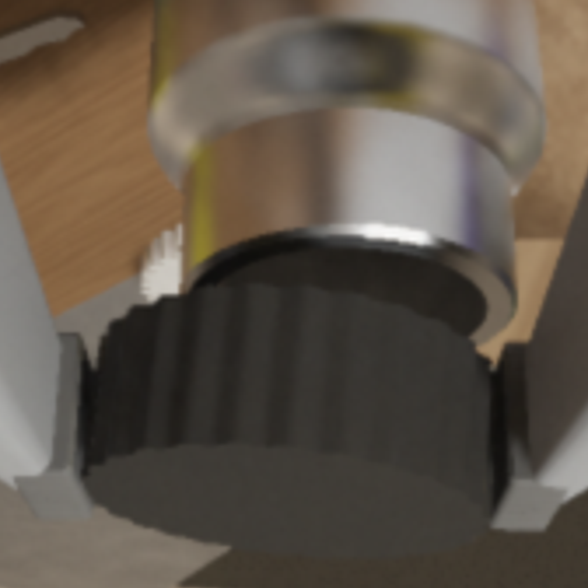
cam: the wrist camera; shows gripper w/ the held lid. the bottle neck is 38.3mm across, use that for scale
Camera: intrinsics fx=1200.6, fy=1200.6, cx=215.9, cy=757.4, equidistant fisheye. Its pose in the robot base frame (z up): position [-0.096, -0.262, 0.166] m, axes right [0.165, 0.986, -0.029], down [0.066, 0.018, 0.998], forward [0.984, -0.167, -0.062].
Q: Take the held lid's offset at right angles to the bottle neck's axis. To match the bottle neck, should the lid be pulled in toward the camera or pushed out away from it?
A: Pushed out
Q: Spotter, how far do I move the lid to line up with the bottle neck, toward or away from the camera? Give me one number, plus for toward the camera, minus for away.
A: -3 mm
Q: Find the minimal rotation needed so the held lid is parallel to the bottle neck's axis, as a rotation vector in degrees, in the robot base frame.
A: [-4, 0, 0]
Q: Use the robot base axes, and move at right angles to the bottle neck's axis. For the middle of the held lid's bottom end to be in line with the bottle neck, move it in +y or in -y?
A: +y
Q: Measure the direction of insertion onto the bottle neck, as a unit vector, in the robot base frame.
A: [0.00, 0.00, -1.00]
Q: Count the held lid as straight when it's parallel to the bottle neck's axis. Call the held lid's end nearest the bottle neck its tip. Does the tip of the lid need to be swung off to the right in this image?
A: No.
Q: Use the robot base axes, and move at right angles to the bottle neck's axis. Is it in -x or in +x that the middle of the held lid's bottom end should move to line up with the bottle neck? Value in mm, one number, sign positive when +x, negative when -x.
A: 3
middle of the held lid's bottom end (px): [297, 370]
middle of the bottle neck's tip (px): [348, 311]
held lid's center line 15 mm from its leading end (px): [285, 501]
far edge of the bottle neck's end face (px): [345, 371]
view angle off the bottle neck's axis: 65.0°
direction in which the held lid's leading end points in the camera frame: [0.11, -0.99, 0.05]
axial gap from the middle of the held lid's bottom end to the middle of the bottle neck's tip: 9 mm
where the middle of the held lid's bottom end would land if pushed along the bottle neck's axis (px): [298, 300]
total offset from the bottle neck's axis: 6 mm
